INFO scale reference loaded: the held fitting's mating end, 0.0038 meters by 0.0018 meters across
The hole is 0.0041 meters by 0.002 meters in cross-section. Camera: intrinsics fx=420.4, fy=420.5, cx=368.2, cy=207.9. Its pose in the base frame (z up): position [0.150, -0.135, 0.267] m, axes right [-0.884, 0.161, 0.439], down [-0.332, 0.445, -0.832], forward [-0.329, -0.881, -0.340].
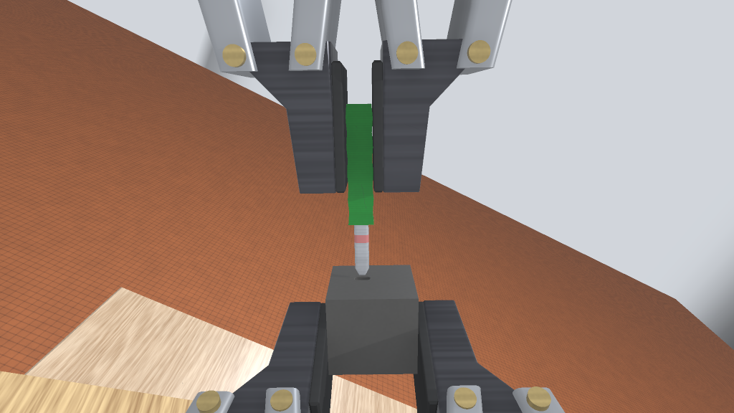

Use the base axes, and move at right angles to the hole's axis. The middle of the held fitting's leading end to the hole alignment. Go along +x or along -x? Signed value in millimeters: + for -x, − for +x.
0.0
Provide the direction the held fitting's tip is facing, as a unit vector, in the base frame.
[-0.42, 0.21, -0.88]
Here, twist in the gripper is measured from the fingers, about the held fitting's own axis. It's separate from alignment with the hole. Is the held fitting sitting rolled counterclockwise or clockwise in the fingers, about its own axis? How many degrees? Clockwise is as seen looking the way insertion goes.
Unclear from this view: somewhere between 21 degrees clockwise and 12 degrees counterclockwise. I'd look again from closer, or from another side.
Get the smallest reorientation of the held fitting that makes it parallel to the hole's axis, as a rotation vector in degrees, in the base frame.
[0, 0, 0]
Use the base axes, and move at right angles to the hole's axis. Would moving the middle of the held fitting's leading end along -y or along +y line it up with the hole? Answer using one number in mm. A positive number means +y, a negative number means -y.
0.0
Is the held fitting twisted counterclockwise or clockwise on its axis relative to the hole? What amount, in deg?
Can't tell exactly from this view: somewhere between 11 degrees clockwise and 23 degrees counterclockwise. A closer look or another angle would help.
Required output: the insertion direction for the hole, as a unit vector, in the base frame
[-0.42, 0.21, -0.88]
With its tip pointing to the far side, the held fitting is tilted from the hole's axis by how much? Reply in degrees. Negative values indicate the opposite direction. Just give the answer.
0
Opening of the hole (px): (362, 278)
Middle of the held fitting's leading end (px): (362, 274)
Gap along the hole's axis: 1.2 mm
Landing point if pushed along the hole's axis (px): (362, 278)
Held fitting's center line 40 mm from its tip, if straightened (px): (359, 125)
